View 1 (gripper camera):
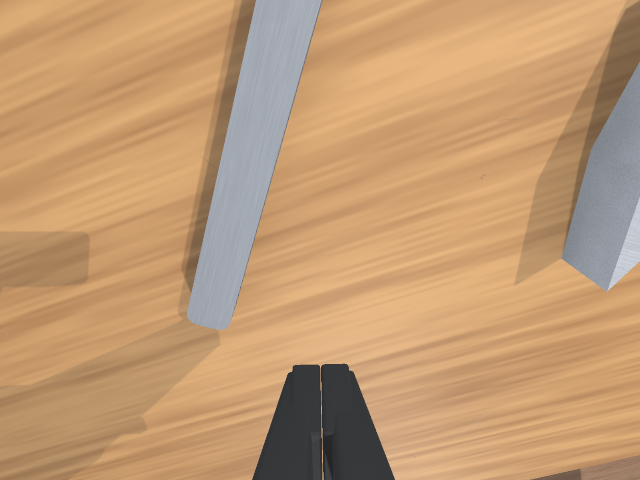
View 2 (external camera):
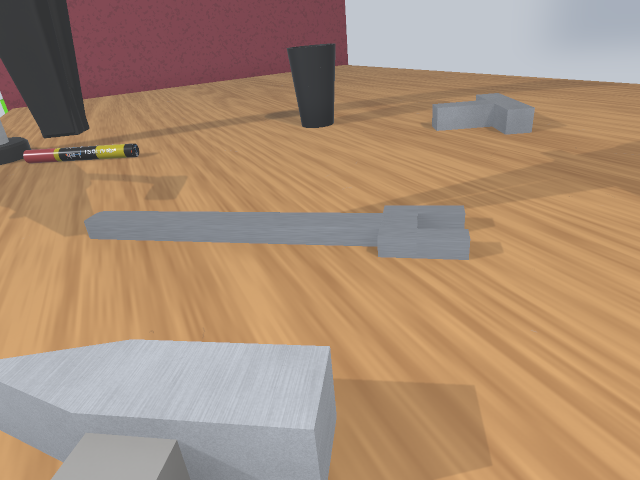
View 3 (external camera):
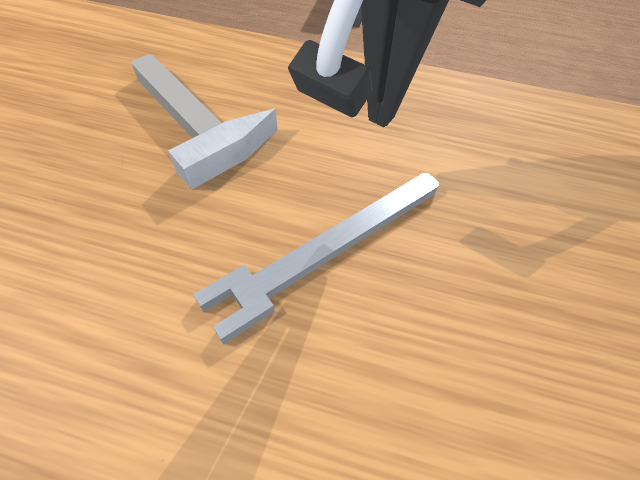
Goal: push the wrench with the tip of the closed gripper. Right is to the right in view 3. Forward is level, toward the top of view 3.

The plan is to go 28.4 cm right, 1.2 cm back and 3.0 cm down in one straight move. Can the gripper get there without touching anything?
Yes.
